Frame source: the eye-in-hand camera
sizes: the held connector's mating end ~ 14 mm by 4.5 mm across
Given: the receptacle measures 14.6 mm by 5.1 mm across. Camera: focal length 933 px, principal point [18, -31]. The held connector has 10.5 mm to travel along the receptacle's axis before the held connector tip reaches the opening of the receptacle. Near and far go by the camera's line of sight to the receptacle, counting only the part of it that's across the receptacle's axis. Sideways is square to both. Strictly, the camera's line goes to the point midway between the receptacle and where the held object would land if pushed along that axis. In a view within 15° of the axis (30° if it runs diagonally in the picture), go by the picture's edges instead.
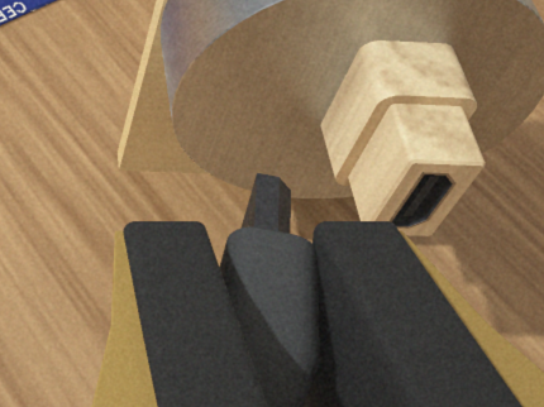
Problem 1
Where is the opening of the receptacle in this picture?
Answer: [422, 201]

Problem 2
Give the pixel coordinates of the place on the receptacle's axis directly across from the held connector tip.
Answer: [445, 268]

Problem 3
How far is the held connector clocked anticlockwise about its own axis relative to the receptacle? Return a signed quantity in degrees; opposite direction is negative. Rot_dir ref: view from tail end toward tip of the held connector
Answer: 4.0

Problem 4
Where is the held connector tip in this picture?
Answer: [265, 208]

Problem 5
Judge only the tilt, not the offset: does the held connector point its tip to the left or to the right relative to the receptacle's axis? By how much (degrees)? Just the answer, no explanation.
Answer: 10.4° right

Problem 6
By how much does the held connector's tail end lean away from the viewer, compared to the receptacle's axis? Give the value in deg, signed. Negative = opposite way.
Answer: -8.7

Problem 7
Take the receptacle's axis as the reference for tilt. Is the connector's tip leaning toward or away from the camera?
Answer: It's leaning away from the camera.

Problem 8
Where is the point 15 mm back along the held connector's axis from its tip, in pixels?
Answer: [261, 315]

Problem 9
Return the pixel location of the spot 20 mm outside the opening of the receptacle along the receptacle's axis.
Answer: [468, 335]

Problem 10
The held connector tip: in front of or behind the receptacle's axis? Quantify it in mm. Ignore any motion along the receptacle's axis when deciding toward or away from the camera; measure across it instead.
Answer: 25.4 mm in front

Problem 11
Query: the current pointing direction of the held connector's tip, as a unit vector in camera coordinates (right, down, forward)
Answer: [0.22, -0.64, 0.73]

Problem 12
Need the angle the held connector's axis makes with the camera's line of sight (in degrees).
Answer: 53.8
